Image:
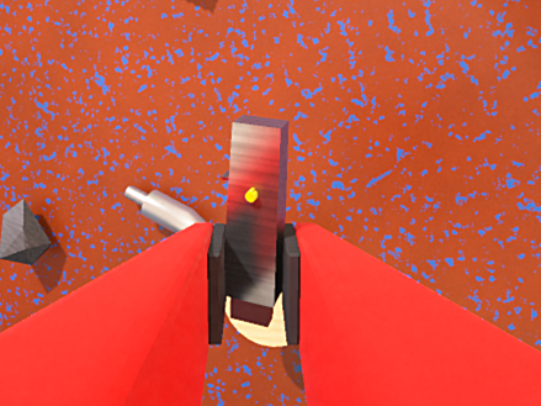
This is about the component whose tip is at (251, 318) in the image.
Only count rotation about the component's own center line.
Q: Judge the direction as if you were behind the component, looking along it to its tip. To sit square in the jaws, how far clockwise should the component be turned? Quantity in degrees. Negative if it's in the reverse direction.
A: -18
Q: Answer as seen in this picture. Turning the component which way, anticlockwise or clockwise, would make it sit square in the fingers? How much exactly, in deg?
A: Anticlockwise, 18°
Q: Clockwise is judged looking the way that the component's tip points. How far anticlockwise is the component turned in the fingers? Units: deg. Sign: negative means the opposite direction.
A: -18
